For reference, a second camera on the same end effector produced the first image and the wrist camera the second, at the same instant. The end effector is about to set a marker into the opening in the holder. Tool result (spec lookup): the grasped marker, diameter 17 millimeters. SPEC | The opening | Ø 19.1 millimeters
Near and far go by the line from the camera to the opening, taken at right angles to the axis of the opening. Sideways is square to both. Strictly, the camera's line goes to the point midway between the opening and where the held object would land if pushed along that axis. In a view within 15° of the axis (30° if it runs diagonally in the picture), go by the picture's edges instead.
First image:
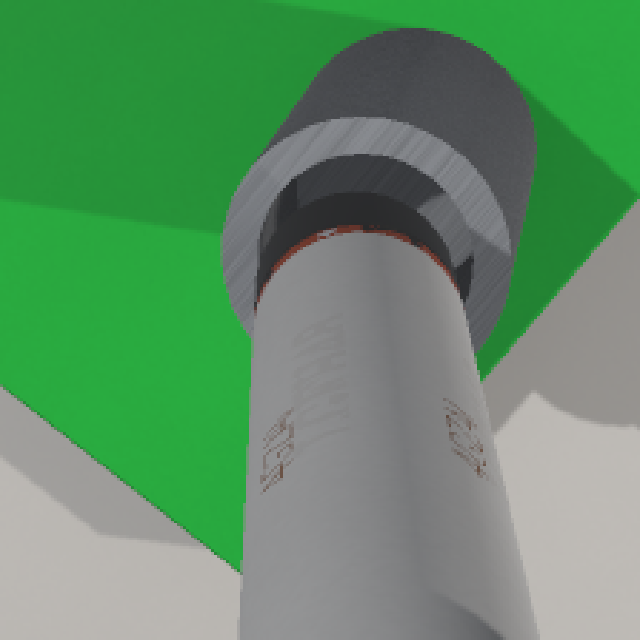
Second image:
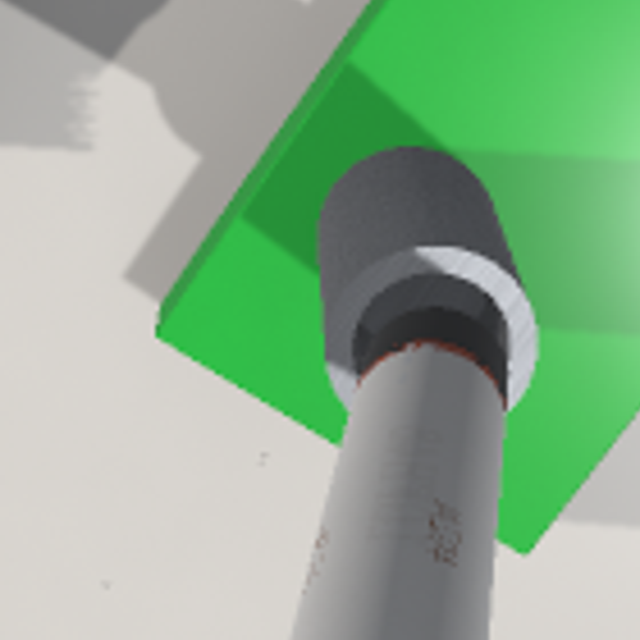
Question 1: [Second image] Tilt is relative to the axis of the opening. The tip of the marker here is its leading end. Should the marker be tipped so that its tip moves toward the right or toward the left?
Its tip should move toward the left.

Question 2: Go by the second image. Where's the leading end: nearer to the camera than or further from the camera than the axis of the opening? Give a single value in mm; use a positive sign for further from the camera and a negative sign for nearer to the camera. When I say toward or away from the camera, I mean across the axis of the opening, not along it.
0

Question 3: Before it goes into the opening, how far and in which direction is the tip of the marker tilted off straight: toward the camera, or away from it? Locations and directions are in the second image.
2° away from the camera

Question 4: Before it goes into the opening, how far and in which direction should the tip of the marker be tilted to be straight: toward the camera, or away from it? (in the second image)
2° toward the camera
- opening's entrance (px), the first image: (365, 259)
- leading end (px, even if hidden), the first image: (355, 284)
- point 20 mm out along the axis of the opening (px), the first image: (335, 326)
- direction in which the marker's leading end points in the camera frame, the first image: [0.00, -0.21, 0.98]
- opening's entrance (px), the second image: (431, 347)
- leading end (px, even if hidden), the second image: (436, 372)
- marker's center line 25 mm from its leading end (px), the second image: (420, 464)
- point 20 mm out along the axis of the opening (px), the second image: (446, 415)
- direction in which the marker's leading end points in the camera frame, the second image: [-0.04, -0.37, 0.93]
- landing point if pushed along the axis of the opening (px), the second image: (430, 347)
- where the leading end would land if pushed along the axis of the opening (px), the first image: (366, 259)
